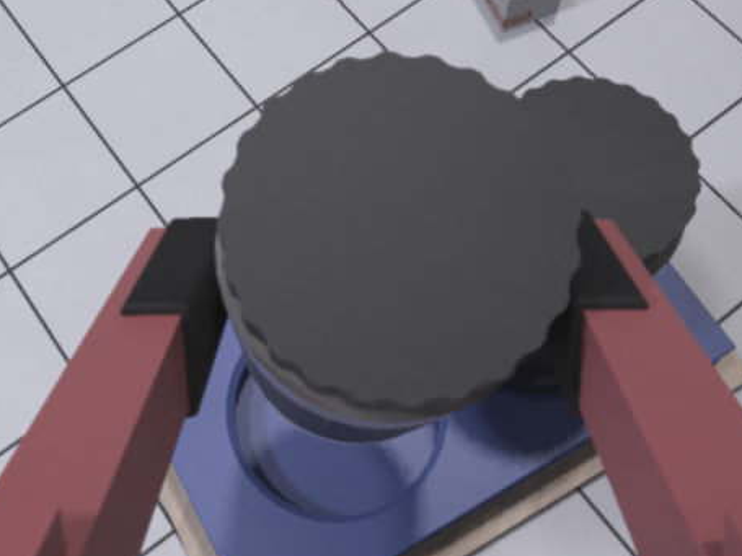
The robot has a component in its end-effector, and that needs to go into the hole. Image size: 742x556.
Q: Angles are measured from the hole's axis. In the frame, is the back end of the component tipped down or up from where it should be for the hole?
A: down

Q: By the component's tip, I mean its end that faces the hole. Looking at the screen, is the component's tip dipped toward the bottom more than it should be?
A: No

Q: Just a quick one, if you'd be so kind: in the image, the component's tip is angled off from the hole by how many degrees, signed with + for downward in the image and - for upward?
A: -9°

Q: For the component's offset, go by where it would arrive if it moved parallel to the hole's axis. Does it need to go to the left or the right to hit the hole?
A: left

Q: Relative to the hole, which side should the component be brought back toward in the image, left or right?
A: Left

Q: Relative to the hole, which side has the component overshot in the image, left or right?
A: Right

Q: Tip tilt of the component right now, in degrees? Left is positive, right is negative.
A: +3°

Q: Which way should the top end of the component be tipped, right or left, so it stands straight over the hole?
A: It should be tipped left.

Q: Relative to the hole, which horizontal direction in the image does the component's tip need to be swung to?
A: Right
